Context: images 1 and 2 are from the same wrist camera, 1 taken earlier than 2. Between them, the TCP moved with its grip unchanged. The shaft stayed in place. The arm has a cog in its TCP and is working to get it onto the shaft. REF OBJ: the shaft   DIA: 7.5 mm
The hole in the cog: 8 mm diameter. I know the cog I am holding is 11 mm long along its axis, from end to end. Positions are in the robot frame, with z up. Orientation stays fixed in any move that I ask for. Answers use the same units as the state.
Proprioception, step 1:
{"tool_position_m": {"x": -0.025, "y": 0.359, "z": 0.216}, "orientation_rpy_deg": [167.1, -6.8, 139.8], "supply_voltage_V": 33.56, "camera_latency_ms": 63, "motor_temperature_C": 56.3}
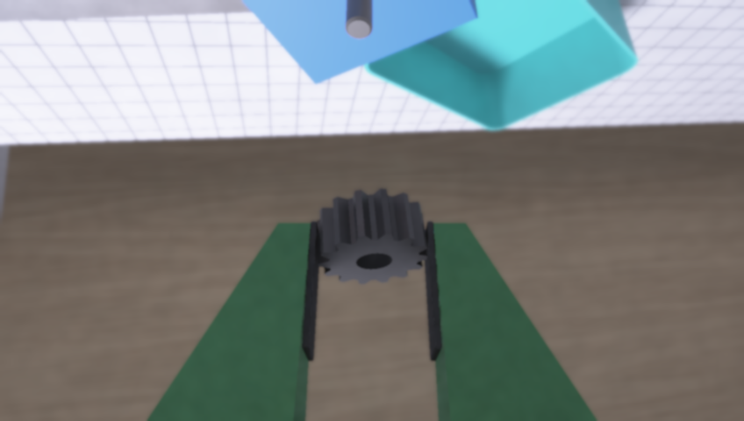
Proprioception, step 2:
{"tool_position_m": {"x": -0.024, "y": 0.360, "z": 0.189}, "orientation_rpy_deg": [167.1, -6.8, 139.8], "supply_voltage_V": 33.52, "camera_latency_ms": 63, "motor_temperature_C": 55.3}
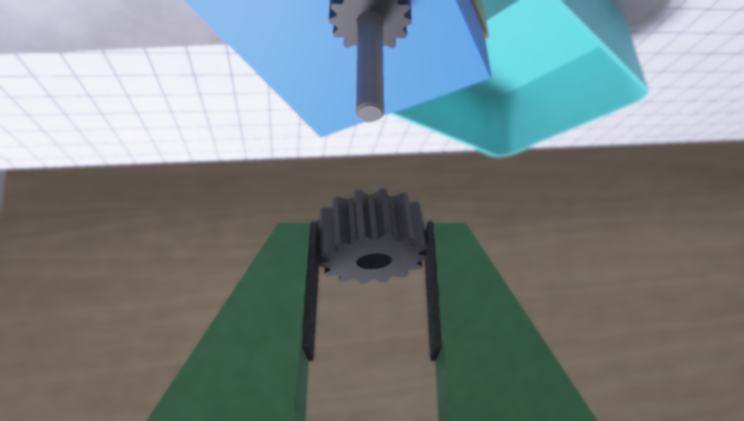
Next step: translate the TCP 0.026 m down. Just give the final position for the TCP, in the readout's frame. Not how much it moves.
{"x": -0.024, "y": 0.360, "z": 0.163}
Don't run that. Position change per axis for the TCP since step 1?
{"x": 0.001, "y": 0.001, "z": -0.027}
